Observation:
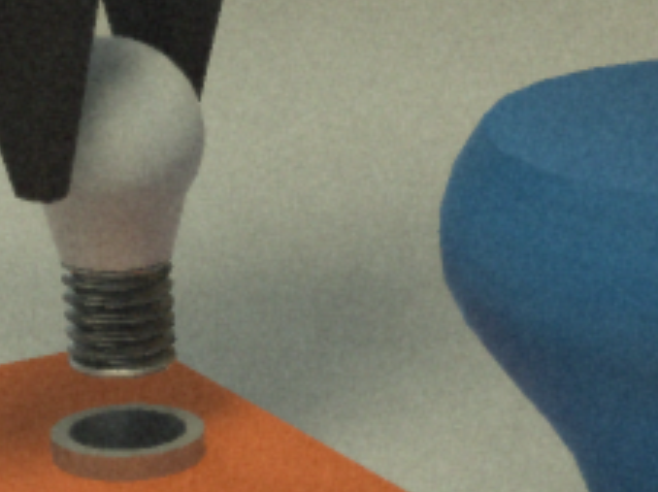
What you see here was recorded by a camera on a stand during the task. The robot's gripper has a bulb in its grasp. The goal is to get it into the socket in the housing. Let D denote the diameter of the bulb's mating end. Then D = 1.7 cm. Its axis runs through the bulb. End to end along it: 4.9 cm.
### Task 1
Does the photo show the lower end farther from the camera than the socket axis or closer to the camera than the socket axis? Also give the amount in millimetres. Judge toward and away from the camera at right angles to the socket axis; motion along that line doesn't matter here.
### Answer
closer, 0.3 mm

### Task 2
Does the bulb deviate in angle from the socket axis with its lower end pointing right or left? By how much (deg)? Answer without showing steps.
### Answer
0°

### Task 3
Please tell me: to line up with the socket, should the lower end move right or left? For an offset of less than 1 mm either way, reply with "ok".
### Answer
ok
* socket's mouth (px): [127, 429]
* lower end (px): [122, 362]
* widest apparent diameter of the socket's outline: 119 px
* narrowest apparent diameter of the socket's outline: 40 px
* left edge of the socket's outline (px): [68, 432]
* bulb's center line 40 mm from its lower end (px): [107, 100]
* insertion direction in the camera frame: [0.00, 0.90, 0.44]
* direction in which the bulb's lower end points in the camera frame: [0.00, 0.90, 0.45]
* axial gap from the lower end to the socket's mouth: 11.0 mm
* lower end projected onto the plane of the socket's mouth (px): [126, 430]
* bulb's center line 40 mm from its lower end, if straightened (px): [105, 100]
